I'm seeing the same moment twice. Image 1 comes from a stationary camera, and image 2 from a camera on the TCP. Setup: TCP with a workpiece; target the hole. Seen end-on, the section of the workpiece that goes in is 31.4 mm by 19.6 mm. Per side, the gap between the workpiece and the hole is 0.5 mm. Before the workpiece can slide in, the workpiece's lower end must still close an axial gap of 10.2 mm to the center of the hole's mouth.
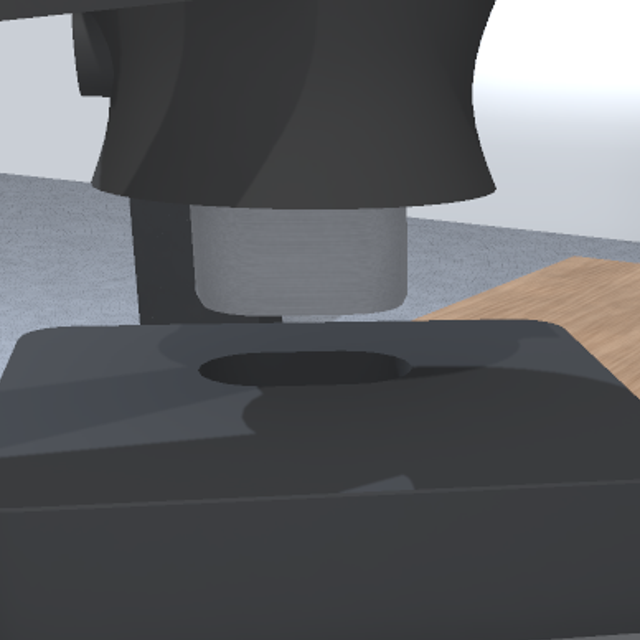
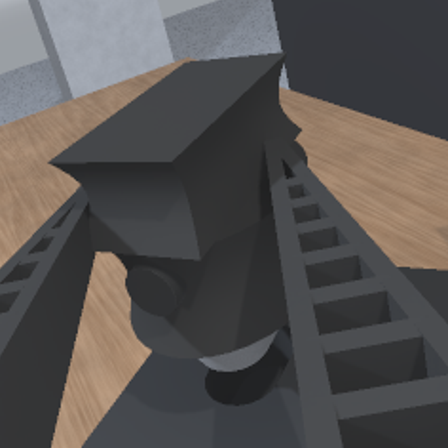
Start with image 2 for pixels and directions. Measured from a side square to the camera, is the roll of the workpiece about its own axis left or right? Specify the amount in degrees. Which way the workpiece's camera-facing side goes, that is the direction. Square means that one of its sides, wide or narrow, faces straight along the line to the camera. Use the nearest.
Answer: left, 35°

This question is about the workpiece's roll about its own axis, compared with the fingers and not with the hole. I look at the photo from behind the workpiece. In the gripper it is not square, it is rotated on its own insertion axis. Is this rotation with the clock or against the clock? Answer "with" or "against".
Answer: with

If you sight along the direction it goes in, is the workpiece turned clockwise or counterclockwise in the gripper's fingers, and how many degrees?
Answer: Clockwise, 26 degrees

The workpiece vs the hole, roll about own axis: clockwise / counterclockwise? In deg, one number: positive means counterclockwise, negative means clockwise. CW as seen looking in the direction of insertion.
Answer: 0
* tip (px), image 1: (304, 301)
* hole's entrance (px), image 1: (306, 367)
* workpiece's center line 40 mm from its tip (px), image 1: (292, 16)
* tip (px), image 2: (243, 330)
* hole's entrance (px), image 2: (251, 359)
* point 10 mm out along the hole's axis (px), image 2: (243, 331)
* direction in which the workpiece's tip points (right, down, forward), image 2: [0.23, 0.88, 0.42]
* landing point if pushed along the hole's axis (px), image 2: (251, 360)
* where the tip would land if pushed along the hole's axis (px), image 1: (306, 367)
